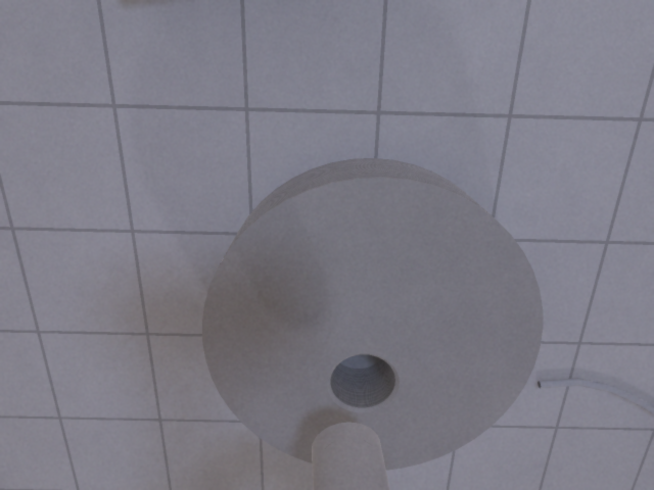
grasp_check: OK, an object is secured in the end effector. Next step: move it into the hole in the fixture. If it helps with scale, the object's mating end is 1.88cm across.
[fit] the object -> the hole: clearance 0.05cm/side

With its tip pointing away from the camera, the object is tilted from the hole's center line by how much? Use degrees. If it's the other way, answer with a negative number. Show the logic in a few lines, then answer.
Tip at (345, 442)
10 mm back along its center line: (349, 473)
If it were straight, that would be at (346, 472)
The difference has a component of 1.5 px away from the camera
At about 2.93 px/mm, that's 1.5 / 2.93 = 0.5 mm
Its rear end leans asin(0.5 / 10) = 3° that way, so its tip points towards the camera
Final answer: -3

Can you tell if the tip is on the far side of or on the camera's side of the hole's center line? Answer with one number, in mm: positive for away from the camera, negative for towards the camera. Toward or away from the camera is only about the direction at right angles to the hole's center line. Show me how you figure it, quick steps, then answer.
Tip at (345, 442), hole at (363, 384)
Gap along the axis ≈ 17.1 mm
Pushed straight in, it lands at (343, 401)
Its miss has a component of 15.5 px away from the camera
Scale that way ≈ 2.65 px/mm
Offset = 15.5 / 2.65 = 5.8 mm
Final answer: 5.8

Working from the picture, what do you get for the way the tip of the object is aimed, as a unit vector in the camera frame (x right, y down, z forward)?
[-0.06, -0.42, 0.91]

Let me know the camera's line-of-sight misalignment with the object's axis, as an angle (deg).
47°

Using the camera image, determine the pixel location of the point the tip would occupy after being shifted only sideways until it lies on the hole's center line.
(367, 424)
